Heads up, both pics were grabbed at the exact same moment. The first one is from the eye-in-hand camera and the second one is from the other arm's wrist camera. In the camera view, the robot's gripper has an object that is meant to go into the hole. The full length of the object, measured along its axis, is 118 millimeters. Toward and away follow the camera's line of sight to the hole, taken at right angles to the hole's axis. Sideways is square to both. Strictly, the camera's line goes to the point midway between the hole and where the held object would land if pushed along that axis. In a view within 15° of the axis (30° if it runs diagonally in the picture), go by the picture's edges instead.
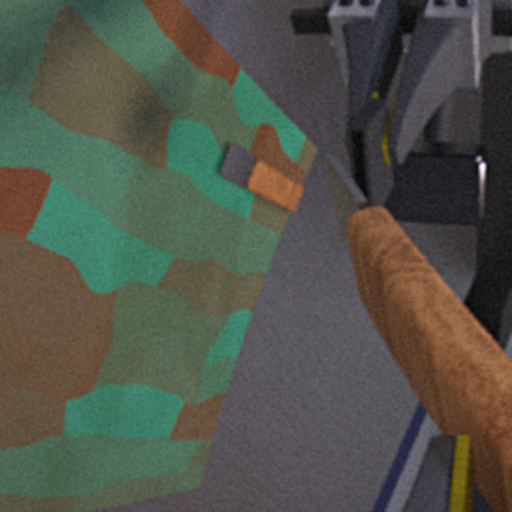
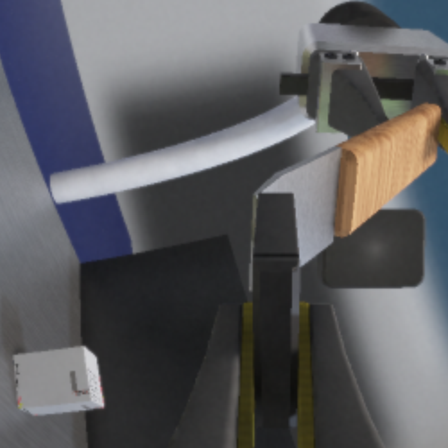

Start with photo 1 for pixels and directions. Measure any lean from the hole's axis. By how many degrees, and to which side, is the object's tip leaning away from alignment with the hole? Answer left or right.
24.8 degrees, left

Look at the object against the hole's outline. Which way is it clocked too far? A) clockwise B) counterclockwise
B

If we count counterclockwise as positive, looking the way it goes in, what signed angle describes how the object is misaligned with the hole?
3.0°

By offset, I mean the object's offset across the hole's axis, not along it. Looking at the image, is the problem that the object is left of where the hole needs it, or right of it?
It's left of it.

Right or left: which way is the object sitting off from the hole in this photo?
left
